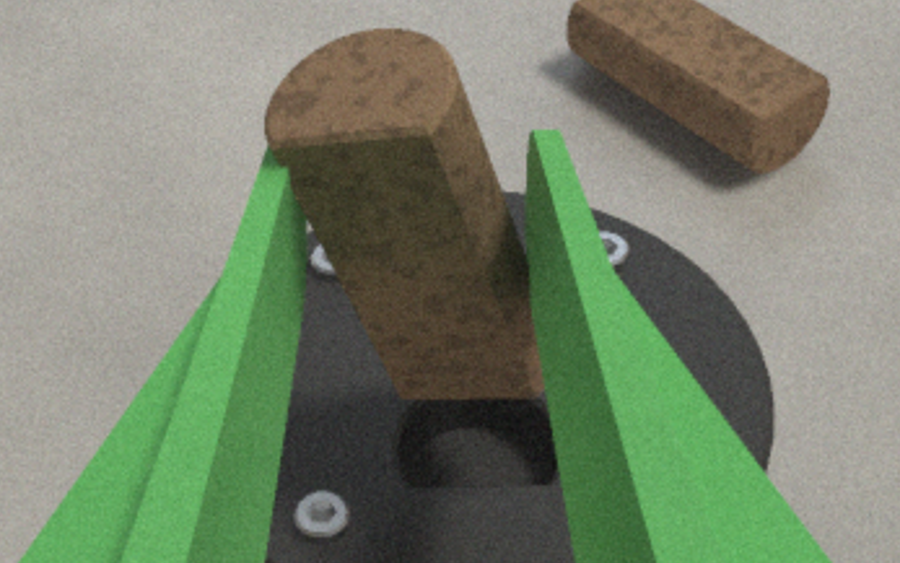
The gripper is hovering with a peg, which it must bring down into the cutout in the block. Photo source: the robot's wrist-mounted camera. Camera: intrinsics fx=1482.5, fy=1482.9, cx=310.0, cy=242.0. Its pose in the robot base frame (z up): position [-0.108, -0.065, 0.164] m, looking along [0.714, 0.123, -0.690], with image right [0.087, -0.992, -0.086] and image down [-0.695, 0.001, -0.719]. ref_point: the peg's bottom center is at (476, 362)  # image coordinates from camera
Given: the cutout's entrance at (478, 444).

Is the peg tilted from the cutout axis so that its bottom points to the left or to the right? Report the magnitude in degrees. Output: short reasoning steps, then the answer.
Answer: Bottom at (476, 362)
30 mm back along its center line: (389, 168)
If it were straight, that would be at (472, 138)
The difference has a component of 83.0 px to the left
At about 11.3 px/mm, that's 83.0 / 11.3 = 7.3 mm
Its top leans asin(7.3 / 30) = 14° that way, so its bottom points to the right
Final answer: right, 14°

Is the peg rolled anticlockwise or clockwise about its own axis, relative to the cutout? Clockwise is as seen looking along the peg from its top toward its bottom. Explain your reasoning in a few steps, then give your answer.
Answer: Across its bottom, its midline runs from (402, 364) to (552, 359)
Matched to the cutout, that would run from (401, 375) to (552, 348)
So it's rolled about 11° clockwise
Final answer: clockwise

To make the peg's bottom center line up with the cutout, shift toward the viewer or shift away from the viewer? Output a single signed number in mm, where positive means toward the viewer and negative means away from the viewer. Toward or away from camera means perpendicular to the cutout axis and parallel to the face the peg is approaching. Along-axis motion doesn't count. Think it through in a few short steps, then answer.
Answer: Bottom at (476, 362), cutout at (478, 444)
Gap along the axis ≈ 13.7 mm
Pushed straight in, it lands at (477, 445)
Its miss has a component of 0.7 px toward the viewer
Scale that way ≈ 7.26 px/mm
Offset = 0.7 / 7.26 = 0.1 mm
Final answer: -0.1

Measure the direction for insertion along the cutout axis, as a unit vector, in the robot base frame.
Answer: [0.00, 0.00, -1.00]

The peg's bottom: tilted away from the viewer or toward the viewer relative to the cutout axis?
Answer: away

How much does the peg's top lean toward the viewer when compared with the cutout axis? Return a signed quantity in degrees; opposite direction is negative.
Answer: +5

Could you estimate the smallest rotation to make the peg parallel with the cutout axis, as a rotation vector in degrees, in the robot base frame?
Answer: [14, 6, 0]
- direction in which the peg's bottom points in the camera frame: [0.33, 0.63, 0.70]
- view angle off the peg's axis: 38°
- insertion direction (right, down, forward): [0.09, 0.72, 0.69]
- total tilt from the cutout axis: 15°
